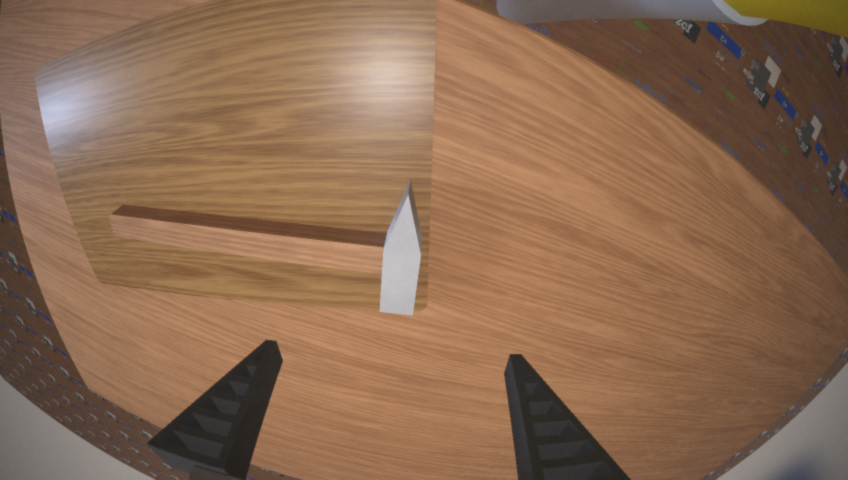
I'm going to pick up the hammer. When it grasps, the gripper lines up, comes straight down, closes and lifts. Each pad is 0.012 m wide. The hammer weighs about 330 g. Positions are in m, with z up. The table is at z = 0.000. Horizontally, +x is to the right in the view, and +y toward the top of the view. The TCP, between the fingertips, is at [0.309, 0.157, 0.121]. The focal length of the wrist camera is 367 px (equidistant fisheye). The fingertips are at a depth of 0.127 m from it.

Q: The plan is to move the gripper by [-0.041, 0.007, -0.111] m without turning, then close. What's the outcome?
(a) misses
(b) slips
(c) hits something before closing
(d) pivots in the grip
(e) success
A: c

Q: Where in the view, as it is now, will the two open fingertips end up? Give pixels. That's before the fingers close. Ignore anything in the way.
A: [276, 205] and [409, 209]

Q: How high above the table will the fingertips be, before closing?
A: 0.009 m

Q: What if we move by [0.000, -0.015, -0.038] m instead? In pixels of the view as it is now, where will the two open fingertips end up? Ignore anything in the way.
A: [311, 312] and [489, 321]

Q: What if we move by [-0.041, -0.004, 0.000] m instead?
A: [196, 345] and [394, 370]
